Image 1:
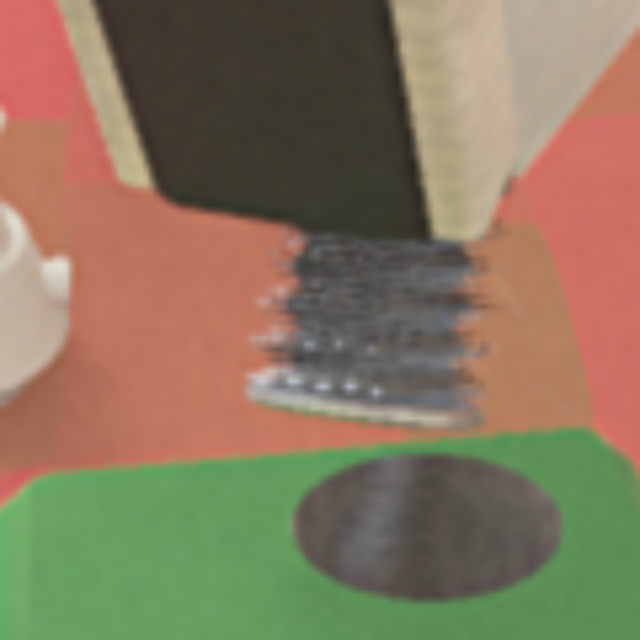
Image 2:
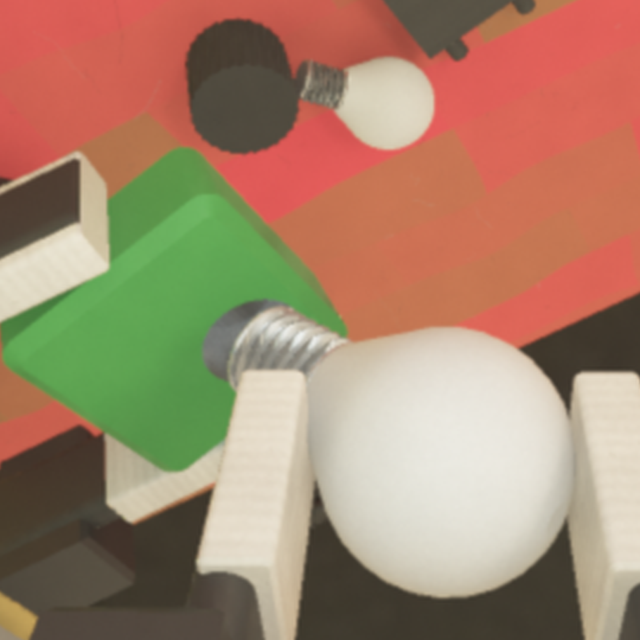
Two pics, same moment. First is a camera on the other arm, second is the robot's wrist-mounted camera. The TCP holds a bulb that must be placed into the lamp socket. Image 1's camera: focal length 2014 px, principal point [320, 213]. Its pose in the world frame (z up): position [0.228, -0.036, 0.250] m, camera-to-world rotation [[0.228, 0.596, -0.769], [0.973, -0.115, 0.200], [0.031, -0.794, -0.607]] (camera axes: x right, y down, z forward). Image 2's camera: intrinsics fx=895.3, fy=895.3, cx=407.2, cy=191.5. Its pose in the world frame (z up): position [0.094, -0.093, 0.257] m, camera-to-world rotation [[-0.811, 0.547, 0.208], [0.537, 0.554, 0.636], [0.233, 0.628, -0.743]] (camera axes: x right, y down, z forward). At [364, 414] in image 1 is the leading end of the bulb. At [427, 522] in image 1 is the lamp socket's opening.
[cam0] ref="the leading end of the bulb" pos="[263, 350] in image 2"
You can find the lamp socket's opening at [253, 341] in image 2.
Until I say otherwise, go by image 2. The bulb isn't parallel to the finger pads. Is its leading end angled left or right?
Left

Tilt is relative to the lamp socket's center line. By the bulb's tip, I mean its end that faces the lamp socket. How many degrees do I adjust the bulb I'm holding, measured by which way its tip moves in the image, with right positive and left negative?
26.0°

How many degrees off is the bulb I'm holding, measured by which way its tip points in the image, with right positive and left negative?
-26.0°

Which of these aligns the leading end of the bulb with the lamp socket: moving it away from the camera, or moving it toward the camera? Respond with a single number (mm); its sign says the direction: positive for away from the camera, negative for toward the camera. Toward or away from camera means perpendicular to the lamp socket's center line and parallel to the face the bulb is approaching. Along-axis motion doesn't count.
+4
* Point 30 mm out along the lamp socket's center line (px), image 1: [425, 15]
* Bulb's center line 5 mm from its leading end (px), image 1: [375, 324]
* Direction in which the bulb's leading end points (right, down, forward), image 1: [-0.12, 0.99, -0.02]
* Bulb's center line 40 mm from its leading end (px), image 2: [501, 488]
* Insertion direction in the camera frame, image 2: [-0.42, -0.48, 0.77]
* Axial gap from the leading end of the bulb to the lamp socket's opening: 6 mm
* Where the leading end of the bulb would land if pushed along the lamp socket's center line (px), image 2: [250, 323]
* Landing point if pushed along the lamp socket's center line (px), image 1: [366, 511]

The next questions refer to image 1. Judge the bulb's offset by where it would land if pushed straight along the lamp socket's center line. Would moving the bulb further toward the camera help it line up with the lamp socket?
Yes

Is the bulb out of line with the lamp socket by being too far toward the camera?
No
